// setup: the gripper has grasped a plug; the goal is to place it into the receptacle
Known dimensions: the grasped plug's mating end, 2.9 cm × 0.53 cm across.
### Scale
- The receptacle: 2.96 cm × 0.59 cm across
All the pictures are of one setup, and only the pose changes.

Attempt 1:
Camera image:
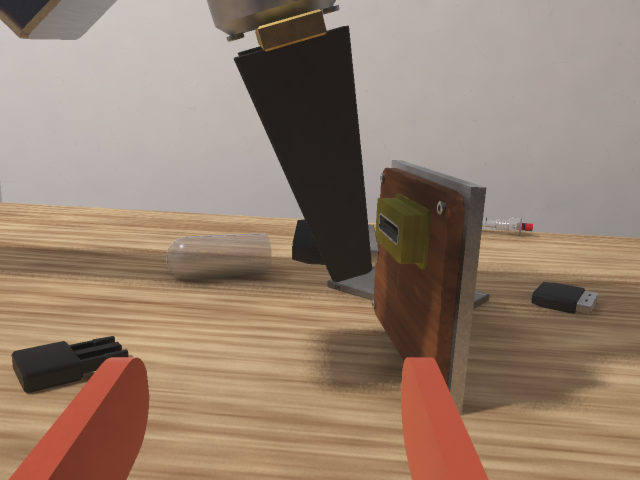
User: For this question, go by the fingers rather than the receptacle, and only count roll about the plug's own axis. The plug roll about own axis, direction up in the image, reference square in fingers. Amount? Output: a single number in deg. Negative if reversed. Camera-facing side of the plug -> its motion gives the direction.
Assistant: 0
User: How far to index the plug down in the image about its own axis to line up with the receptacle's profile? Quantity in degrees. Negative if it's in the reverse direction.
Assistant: -7
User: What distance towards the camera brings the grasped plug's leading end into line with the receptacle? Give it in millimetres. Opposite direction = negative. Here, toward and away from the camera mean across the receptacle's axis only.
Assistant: -11.3
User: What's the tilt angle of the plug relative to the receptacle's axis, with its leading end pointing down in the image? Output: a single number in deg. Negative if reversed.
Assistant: +2
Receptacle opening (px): [388, 228]

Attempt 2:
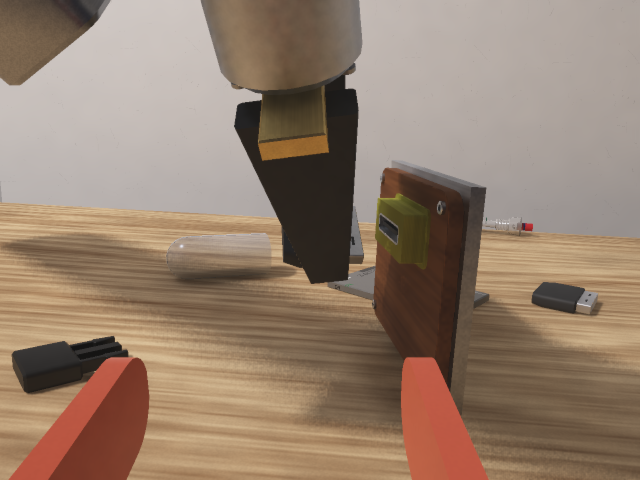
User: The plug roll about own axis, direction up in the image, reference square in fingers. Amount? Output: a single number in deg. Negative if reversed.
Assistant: 0
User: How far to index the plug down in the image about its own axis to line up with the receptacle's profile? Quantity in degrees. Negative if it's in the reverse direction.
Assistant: -33
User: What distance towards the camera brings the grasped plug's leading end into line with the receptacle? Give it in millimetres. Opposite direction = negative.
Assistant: +2.9
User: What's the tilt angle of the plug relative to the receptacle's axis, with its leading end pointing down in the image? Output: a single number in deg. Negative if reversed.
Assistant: +1
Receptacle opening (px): [388, 228]

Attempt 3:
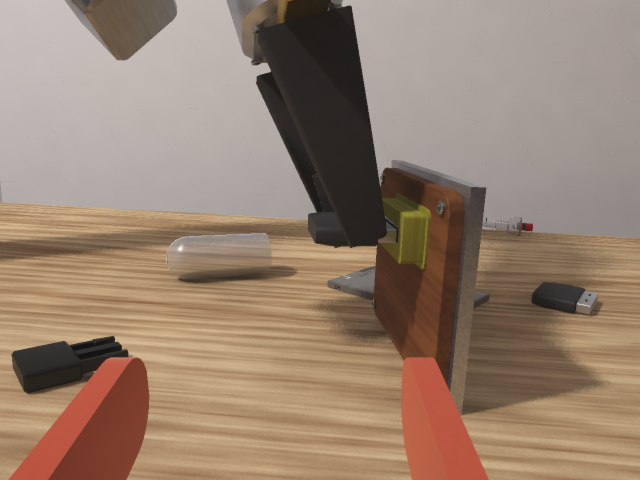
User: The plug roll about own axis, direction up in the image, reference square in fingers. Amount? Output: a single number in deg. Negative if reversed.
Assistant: -14
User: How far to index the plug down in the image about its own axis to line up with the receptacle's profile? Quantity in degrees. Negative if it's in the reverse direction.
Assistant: 0
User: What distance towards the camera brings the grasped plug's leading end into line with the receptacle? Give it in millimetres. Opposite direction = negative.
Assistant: 0.0
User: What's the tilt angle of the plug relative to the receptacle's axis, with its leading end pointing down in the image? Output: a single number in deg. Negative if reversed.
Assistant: 0
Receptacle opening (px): [388, 228]

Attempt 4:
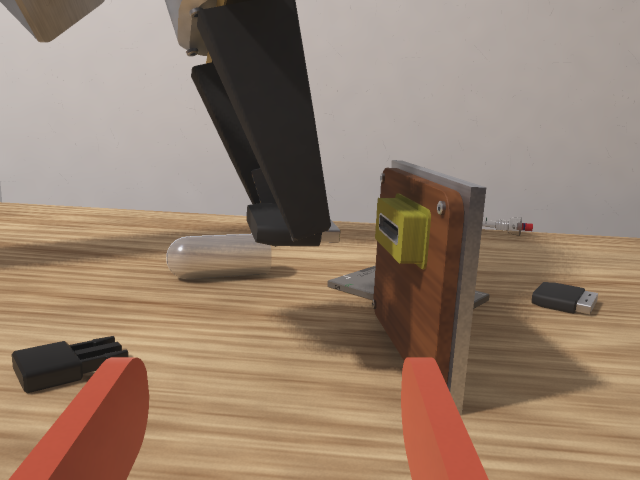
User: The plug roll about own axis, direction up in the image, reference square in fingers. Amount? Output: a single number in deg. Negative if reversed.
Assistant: -23
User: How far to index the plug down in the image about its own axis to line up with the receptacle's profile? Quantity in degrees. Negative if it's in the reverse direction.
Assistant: -6
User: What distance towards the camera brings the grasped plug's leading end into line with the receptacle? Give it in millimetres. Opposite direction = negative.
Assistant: -1.9
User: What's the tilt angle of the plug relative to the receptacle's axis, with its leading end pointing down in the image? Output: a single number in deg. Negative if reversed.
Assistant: +1
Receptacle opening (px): [388, 228]

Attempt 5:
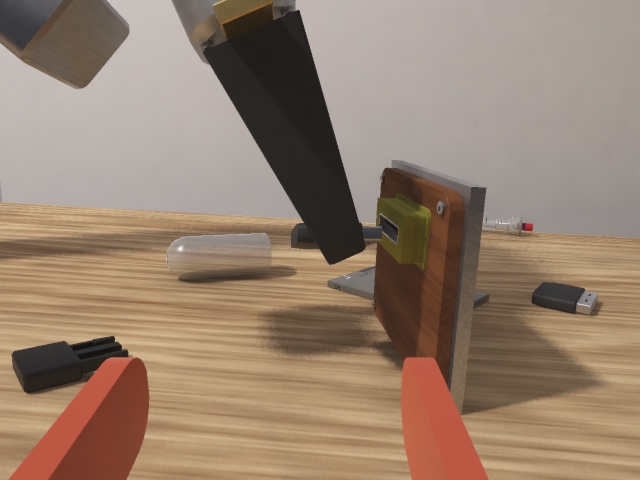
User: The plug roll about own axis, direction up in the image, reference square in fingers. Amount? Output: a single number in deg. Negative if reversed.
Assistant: +10
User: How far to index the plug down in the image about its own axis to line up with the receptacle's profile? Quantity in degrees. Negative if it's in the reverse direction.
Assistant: +18
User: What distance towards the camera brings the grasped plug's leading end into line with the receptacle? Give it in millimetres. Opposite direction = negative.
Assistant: -6.8
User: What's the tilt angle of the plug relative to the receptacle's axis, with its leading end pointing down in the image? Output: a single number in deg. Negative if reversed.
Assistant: 0
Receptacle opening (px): [388, 228]

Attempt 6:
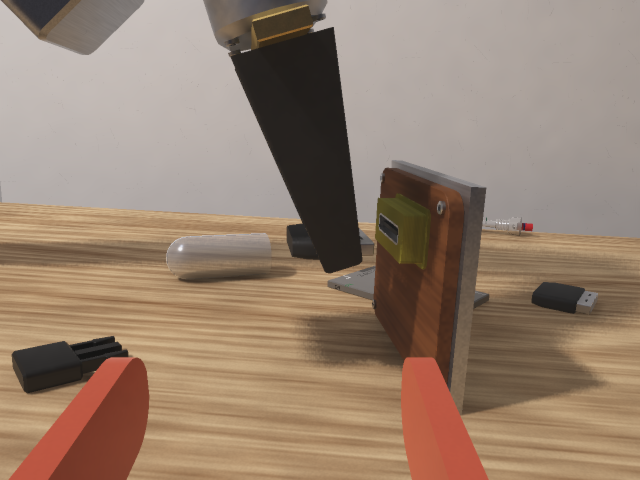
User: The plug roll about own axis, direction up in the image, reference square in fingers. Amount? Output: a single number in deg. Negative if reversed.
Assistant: 0
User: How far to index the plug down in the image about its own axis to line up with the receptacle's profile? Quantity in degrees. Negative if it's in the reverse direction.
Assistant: 0
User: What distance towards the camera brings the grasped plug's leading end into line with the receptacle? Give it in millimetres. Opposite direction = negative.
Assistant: +0.9
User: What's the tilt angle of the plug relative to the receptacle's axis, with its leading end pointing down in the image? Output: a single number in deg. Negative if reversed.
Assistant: 0
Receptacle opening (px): [388, 228]

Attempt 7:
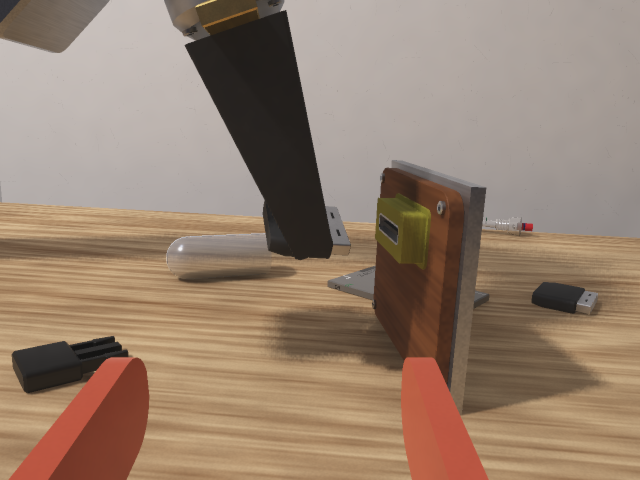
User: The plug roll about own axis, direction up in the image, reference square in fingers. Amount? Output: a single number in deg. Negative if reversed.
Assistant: -20
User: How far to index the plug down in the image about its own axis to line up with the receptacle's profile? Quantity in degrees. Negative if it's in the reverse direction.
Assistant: -21
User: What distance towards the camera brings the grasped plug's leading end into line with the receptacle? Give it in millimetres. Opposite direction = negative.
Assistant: +2.2
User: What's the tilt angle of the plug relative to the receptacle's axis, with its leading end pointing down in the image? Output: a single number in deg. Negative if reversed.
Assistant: +3
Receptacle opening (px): [388, 228]
